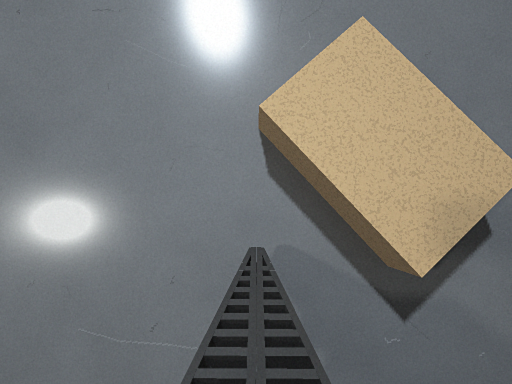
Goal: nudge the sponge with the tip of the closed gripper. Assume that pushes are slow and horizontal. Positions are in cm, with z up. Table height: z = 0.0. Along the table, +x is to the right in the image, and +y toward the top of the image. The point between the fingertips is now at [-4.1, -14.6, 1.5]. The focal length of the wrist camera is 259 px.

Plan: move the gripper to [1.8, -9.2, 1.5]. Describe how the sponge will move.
It slides along with almost no turn.
